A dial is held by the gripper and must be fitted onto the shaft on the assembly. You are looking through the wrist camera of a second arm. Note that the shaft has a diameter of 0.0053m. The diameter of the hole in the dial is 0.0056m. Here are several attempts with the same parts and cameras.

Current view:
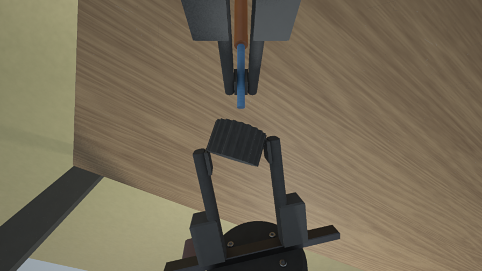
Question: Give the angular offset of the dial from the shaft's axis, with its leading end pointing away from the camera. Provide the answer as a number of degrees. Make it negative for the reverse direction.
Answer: 1

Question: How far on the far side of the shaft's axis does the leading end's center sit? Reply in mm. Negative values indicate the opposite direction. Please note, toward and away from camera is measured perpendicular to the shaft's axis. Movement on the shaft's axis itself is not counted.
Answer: -2.5
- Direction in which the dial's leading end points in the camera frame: [0.29, -0.94, 0.19]
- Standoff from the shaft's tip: 15.5 mm

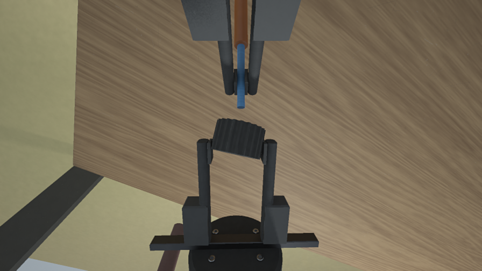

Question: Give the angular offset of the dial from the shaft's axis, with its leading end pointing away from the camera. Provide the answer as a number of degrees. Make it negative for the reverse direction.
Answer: -3

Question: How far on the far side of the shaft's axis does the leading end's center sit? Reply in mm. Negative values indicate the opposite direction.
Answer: 4.2
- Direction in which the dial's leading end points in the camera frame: [0.21, -0.97, 0.14]
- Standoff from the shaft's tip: 11.7 mm

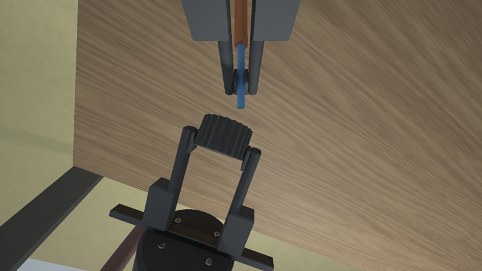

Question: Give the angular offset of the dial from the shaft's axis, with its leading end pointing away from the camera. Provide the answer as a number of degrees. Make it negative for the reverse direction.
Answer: -1

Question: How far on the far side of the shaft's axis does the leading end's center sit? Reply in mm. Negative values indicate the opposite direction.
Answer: 1.3
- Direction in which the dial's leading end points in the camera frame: [0.32, -0.93, 0.17]
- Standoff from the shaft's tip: 11.5 mm
